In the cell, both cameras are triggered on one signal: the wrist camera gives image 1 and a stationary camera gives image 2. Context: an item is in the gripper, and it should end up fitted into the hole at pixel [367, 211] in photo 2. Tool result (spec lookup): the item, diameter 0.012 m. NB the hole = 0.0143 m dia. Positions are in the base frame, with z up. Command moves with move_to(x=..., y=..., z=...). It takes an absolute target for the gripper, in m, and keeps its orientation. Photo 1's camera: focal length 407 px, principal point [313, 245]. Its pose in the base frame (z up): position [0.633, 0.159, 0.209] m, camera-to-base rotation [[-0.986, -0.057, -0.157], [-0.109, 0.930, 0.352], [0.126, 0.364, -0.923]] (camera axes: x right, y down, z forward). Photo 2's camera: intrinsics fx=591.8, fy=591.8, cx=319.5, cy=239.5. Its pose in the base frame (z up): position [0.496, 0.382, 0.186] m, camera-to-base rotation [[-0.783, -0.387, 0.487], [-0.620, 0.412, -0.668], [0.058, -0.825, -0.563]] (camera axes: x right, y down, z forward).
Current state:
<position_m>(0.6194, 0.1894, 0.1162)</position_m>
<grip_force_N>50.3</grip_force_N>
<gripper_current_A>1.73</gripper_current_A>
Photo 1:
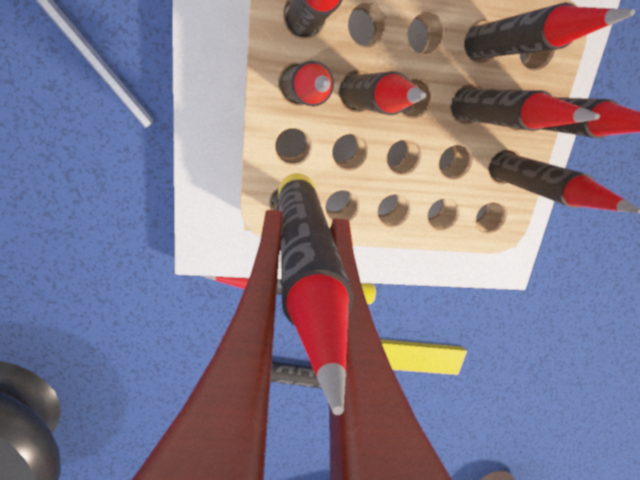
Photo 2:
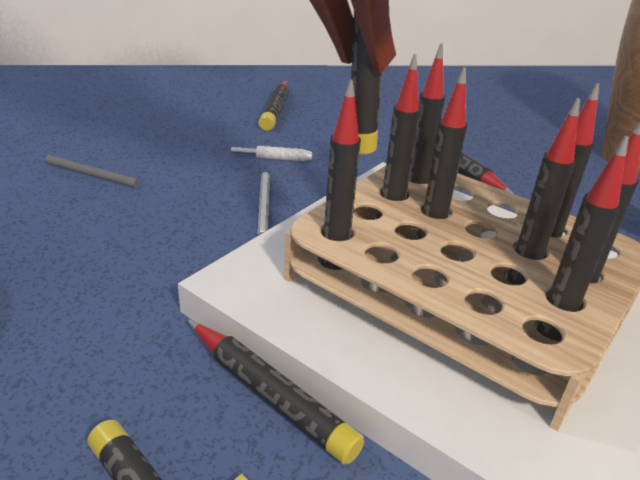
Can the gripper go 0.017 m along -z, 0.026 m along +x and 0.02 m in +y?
move_to(x=0.6454, y=0.2094, z=0.0992)
